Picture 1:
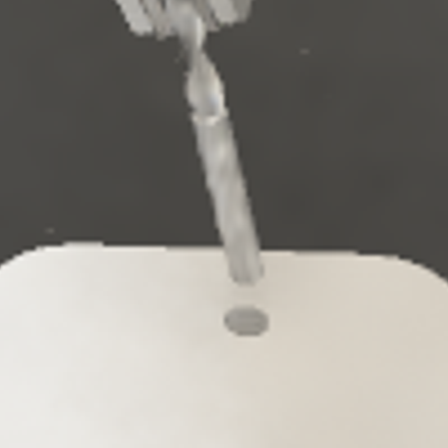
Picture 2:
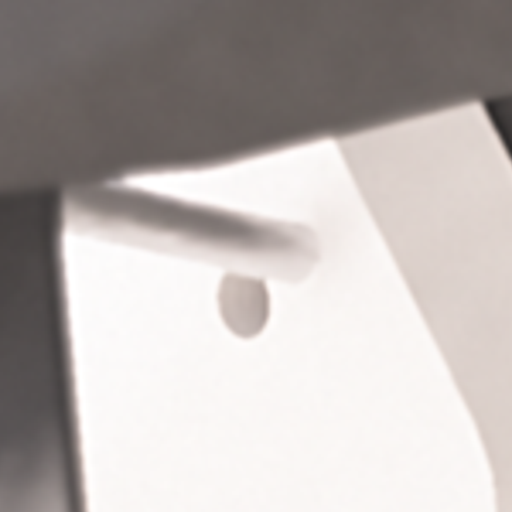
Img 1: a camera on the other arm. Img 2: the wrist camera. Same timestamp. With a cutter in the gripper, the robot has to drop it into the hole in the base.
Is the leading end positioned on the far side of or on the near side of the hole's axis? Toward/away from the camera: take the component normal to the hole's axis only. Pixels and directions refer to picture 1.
Far side
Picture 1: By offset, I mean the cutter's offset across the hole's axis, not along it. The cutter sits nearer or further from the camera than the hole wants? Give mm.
Further, 7 mm.
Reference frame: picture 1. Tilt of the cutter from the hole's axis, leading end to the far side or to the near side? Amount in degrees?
2° to the near side
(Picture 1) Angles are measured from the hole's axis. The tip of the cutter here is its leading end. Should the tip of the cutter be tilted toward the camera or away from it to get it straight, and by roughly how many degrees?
Away from the camera, 2°
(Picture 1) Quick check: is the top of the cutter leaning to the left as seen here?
Yes.
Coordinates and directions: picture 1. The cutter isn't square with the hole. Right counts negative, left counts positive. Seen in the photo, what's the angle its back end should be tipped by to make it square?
-16°
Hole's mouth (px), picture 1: (246, 321)
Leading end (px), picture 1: (248, 276)
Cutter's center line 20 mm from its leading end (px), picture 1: (215, 138)
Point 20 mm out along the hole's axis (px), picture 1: (260, 184)
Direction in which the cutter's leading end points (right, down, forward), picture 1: [0.20, 0.74, 0.64]
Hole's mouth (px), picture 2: (243, 301)
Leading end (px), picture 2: (302, 255)
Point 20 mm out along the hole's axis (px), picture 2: (16, 332)
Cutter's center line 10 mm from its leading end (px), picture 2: (183, 228)
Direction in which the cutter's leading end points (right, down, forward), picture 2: [0.85, 0.17, 0.50]
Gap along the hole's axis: 1 mm
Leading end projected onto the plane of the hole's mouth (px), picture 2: (310, 254)
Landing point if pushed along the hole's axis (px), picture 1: (248, 281)
